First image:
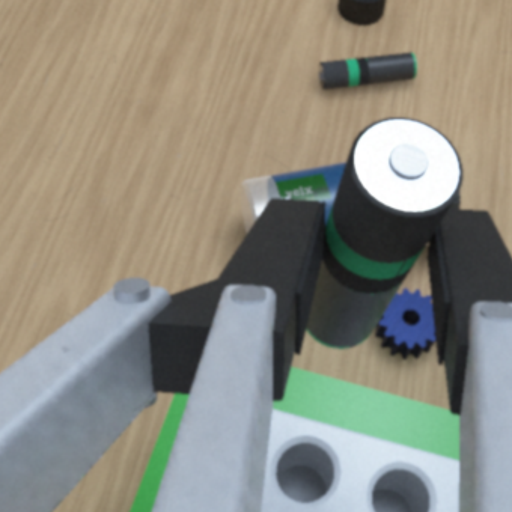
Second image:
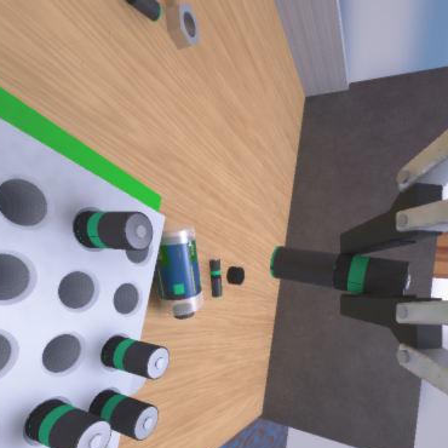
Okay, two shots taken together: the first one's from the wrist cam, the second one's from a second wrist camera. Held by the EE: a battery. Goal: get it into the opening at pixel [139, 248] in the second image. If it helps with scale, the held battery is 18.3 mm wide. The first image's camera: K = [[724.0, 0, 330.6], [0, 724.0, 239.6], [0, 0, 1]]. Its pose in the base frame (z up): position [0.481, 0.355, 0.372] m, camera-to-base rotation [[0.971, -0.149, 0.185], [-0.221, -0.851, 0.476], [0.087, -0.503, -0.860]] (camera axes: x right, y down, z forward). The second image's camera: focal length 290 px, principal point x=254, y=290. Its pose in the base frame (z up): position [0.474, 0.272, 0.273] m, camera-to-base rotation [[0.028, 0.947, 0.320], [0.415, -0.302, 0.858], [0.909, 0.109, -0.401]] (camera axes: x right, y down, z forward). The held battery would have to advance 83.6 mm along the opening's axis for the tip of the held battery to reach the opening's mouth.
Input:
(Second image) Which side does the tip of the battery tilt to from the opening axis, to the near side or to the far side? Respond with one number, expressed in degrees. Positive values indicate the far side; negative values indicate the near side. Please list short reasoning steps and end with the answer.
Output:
If it were straight, the battery would be seen about 70° from end-on
It's seen about 67° from end-on
Its tail end leans 70 - 67 = 3° to the near side, so its tip points to the far side
Answer: 3
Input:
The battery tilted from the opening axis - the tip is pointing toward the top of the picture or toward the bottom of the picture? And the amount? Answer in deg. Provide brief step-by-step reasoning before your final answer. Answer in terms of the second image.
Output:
Tip at x=276, y=261
50 mm back along its center line: x=371, y=276
If it were straight, that would be at x=373, y=269
The difference has a component of 7.3 px toward the bottom of the picture
At about 2.08 px/mm, that's 7.3 / 2.08 = 3.5 mm
Its tail end leans asin(3.5 / 50) = 4° that way, so its tip points toward the top of the picture
Answer: 4 degrees up
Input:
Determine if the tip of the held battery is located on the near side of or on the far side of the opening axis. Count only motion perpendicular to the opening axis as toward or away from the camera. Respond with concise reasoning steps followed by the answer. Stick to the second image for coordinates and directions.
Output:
The second image: tip at x=276, y=261, opening at x=139, y=248
The first image: tip at x=338, y=312, opening at x=305, y=470
Let g be the gap along the axis, d the offset away from the second image's camera, and s the offset downward in the second image
s ≈ 2.4 mm
In the second image it looks 71.1 mm out along the axis: 0.7 g + 0.72 d - 0.01 s = 71.1
In the first image it looks 36.2 mm out along the axis: 0.22 g + 0.95 d + 0.21 s = 36.2
Solving: g = 82.6 mm, d = 18.4 mm
Answer: far side
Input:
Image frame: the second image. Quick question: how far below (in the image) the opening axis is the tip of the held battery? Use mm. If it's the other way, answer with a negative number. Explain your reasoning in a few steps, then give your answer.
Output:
Tip at x=276, y=261, opening at x=139, y=248
Gap along the axis ≈ 83.6 mm
Pushed straight in, it lands at x=159, y=253
Its miss has a component of 3.8 px toward the bottom of the picture
Scale that way ≈ 1.56 px/mm
Offset = 3.8 / 1.56 = 2.4 mm
Answer: 2.4
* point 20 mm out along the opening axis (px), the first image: x=309, y=455
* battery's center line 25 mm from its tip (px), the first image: x=358, y=268
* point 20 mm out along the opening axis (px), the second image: x=165, y=249
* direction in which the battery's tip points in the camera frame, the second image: [-0.87, -0.18, 0.45]
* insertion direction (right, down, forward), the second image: [-0.91, -0.11, 0.40]
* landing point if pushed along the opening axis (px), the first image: x=314, y=416
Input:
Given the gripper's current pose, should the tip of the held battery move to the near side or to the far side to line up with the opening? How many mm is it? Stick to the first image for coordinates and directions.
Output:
17.9 mm to the near side
